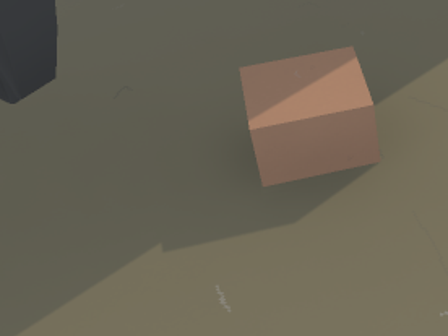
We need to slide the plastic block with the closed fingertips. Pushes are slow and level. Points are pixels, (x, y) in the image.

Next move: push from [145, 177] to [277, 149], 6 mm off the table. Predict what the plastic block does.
It slides, and turns counterclockwise by about 35° (seen from above).
